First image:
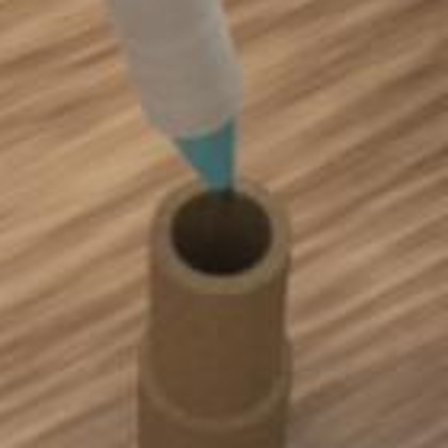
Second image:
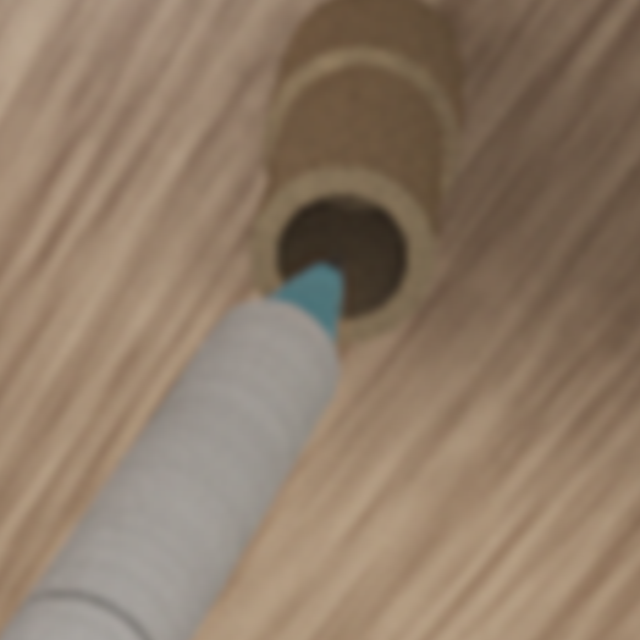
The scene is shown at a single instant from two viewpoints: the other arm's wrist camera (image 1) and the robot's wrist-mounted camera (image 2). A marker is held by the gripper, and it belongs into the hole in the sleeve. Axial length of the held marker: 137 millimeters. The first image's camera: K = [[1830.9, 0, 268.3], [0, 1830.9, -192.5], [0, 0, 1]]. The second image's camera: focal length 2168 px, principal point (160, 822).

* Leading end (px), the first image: (227, 203)
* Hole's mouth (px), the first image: (221, 232)
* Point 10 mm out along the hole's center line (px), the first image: (223, 192)
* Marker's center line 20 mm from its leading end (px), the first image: (199, 116)
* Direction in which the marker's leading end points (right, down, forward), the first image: [0.18, 0.74, 0.64]
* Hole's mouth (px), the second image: (341, 257)
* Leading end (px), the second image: (339, 259)
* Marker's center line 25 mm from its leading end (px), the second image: (270, 366)
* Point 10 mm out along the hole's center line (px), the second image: (335, 293)
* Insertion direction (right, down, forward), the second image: [0.13, -0.60, 0.79]
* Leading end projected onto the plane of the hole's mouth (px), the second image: (342, 242)
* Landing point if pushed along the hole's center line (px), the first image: (226, 222)
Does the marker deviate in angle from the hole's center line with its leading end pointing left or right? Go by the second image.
Right
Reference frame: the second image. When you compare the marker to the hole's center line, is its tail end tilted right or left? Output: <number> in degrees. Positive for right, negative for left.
-12
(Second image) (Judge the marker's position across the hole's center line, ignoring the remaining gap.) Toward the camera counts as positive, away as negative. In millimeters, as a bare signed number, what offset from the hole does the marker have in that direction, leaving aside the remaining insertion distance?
1.8
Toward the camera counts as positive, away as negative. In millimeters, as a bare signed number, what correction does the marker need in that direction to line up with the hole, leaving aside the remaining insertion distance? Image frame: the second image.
-1.8
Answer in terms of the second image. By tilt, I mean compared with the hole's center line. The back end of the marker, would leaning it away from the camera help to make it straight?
No
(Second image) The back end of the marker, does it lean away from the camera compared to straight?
Yes
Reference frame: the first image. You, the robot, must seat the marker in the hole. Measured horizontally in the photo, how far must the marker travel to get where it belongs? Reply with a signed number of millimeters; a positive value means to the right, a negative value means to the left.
-0.8 mm
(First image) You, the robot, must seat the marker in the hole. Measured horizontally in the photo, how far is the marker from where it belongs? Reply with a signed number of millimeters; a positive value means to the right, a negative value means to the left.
+0.8 mm
